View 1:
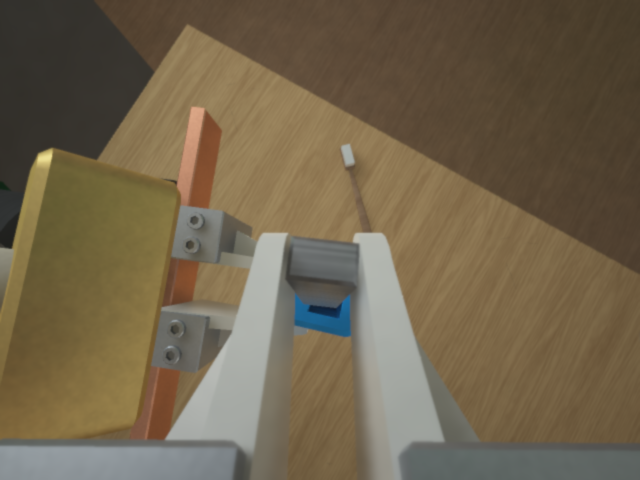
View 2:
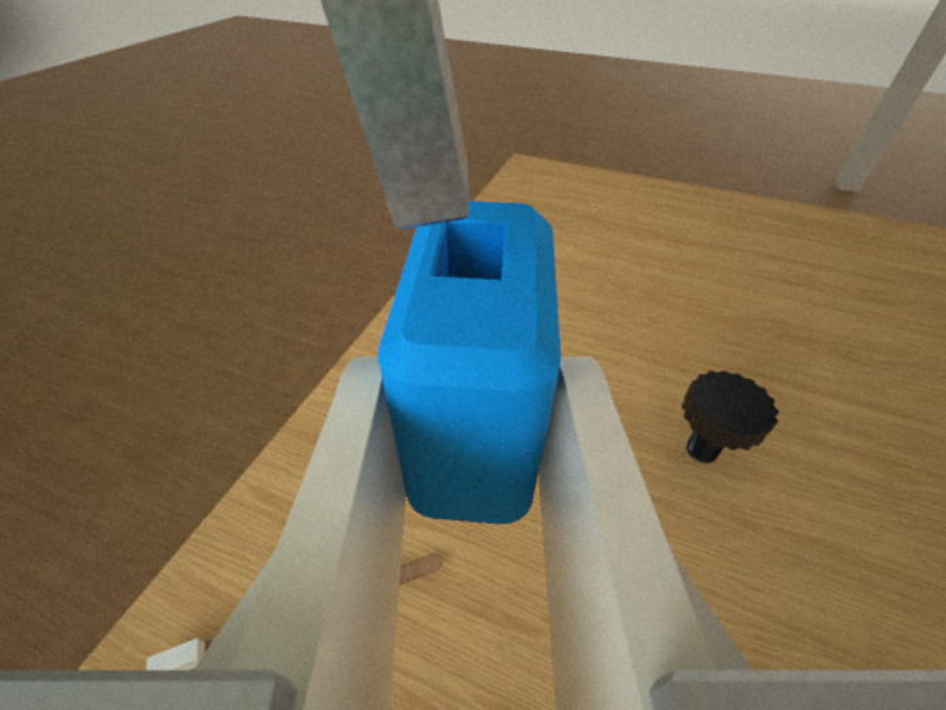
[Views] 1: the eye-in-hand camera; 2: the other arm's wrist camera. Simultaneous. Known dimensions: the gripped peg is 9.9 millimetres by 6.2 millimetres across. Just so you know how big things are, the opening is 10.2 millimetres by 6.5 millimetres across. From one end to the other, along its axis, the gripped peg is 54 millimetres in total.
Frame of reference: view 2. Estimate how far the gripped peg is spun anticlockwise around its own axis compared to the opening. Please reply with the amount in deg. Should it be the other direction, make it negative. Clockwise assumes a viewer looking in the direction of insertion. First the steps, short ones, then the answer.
Across its tip, its midline runs from (407, 203) to (462, 193)
Matched to the opening, that would run from (408, 201) to (462, 195)
So it's rolled about 6° anticlockwise
=> 6

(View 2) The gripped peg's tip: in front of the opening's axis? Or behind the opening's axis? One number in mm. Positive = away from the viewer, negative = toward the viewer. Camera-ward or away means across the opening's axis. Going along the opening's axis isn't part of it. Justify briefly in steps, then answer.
Tip at (435, 198), opening at (471, 246)
Gap along the axis ≈ 6.3 mm
Pushed straight in, it lands at (438, 257)
Its miss has a component of 10.2 px toward the viewer
Scale that way ≈ 5.58 px/mm
Offset = 10.2 / 5.58 = 1.8 mm
=> -1.8

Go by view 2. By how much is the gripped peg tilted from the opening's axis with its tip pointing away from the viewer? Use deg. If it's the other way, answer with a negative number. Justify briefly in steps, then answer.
If it were straight, the gripped peg would be seen about 63° from end-on
It's seen about 63° from end-on
Its tail end leans 63 - 63 = 0°
=> 0

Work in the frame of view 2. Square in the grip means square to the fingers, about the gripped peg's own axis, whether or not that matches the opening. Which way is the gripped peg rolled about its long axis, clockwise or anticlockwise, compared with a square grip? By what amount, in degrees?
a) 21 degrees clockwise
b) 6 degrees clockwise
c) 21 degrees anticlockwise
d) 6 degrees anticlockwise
b

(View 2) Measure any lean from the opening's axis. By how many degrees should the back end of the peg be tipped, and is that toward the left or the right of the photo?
10°, toward the right.

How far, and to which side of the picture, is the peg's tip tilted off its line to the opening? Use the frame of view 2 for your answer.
10° to the right

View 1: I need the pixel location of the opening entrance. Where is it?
(325, 305)

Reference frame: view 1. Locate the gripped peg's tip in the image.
(321, 295)

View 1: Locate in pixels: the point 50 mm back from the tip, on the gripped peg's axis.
(323, 265)

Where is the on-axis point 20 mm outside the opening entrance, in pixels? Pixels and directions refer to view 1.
(326, 313)

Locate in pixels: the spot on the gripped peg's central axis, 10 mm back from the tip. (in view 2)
(405, 76)

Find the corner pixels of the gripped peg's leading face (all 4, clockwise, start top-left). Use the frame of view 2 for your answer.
(411, 180), (462, 171), (463, 219), (404, 229)

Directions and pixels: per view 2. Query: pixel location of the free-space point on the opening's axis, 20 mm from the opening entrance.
(471, 7)

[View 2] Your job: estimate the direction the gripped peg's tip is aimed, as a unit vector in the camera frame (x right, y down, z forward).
[0.17, 0.68, 0.72]

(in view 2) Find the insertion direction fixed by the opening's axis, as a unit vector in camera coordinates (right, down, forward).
[0.00, 0.70, 0.72]

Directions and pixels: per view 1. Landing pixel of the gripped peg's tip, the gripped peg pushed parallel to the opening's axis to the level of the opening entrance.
(321, 294)
